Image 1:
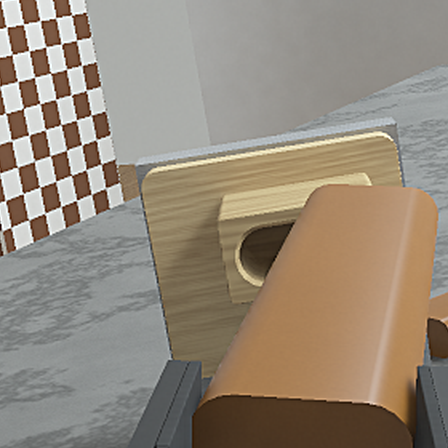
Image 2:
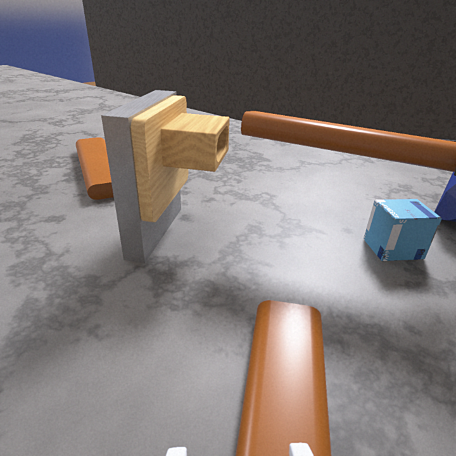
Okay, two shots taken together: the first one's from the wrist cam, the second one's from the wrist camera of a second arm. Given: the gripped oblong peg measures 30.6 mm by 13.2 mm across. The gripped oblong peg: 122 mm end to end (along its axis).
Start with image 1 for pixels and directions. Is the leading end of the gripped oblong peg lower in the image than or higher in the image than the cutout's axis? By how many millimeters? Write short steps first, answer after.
Tip at (371, 213), cutout at (303, 250)
Gap along the axis ≈ 12.3 mm
Pushed straight in, it lands at (366, 203)
Its miss has a component of 46.1 px up in the image
Scale that way ≈ 4.11 px/mm
Offset = 46.1 / 4.11 = 11.2 mm
So: 11.2 mm higher
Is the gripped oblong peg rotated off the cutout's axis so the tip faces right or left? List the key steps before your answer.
Tip at (371, 213)
50 mm back along its center line: (350, 280)
If it were straight, that would be at (392, 266)
The difference has a component of 42.3 px left
At about 5.29 px/mm, that's 42.3 / 5.29 = 8.0 mm
Its rear end leans asin(8.0 / 50) = 9° that way, so its tip points right
So: Right
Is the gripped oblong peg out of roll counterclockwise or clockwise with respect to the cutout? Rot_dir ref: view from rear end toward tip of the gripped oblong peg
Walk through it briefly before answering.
Across its tip, its midline runs from (305, 210) to (437, 216)
Matched to the cutout, that would run from (306, 221) to (436, 205)
So it's rolled about 10° clockwise
So: Clockwise
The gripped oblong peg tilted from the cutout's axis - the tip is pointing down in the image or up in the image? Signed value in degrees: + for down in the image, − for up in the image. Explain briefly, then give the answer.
Tip at (371, 213)
50 mm back along its center line: (350, 280)
If it were straight, that would be at (392, 266)
The difference has a component of 14.2 px down in the image
At about 5.14 px/mm, that's 14.2 / 5.14 = 2.8 mm
Its rear end leans asin(2.8 / 50) = 3° that way, so its tip points up in the image
So: -3
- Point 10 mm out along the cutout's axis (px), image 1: (304, 259)
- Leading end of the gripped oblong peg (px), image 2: (248, 122)
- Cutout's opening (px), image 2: (222, 143)
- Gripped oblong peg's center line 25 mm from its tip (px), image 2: (289, 129)
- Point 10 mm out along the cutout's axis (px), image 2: (239, 144)
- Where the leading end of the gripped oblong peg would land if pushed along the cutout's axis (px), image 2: (228, 121)
